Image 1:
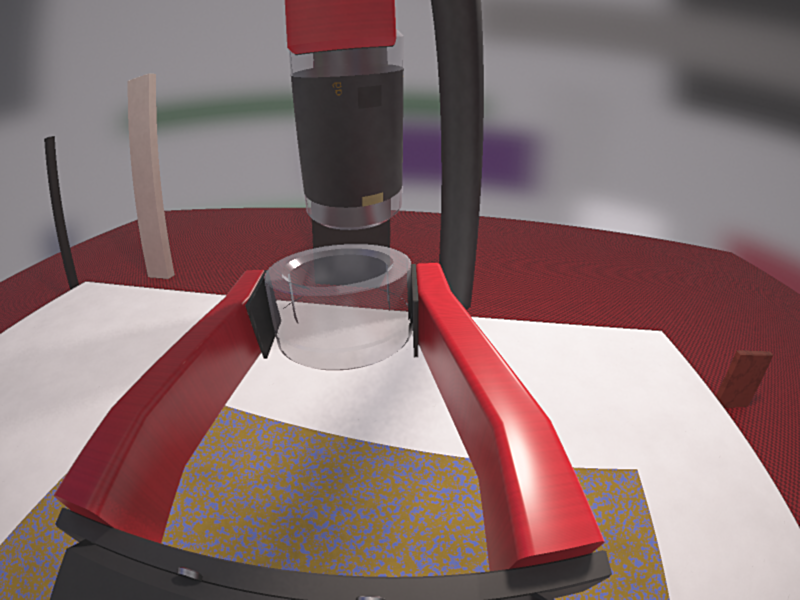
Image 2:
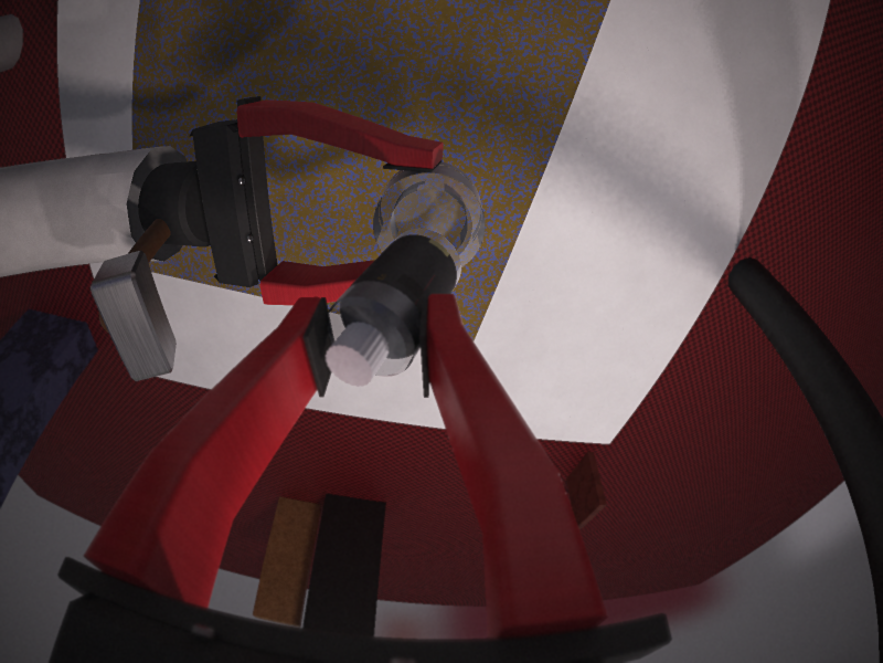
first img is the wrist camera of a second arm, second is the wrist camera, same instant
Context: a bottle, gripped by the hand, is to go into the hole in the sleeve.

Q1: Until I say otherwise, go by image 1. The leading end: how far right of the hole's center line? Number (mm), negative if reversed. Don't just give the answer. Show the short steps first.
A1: Leading end at [354, 208], hole at [337, 264]
Gap along the axis ≈ 19.9 mm
Pushed straight in, it lands at [358, 264]
Its miss has a component of 21.2 px right
Scale that way ≈ 2.84 px/mm
Offset = 21.2 / 2.84 = 7.5 mm
Answer: 7.5
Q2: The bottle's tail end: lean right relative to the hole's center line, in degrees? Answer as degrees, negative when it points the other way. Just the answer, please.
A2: -1
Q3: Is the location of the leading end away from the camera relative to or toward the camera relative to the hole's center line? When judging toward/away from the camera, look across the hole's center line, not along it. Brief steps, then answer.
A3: Image 1: leading end at [354, 208], hole at [337, 264]
Image 2: leading end at [426, 261], hole at [428, 227]
Let g be the gap along the axis, d the offset away from image 1's camera, and s the offset to the right in image 1
s ≈ 7.5 mm
In image 1 it looks 18.3 mm out along the axis: 0.95 g + 0.32 d - 0.01 s = 18.3
In image 2 it looks 0.3 mm across the axis (right is positive): 0.98 d + 0.21 s = 0.3
Solving: g = 19.8 mm, d = -1.3 mm
Answer: Toward
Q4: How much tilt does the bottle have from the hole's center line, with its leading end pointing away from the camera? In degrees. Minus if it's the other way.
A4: 17
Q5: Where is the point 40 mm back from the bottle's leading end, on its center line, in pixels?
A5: [347, 89]
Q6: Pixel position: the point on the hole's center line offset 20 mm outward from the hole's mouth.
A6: [332, 209]
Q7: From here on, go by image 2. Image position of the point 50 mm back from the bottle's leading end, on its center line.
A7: [376, 328]
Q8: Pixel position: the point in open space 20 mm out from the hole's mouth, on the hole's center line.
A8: [427, 245]
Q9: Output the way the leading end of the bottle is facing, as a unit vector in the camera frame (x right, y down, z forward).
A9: [0.31, -0.58, 0.76]
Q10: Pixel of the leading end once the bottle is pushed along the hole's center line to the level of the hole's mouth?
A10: [428, 242]
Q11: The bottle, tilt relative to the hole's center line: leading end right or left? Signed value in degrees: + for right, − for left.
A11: 17
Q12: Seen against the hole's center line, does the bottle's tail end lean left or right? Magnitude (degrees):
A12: Left, 17°
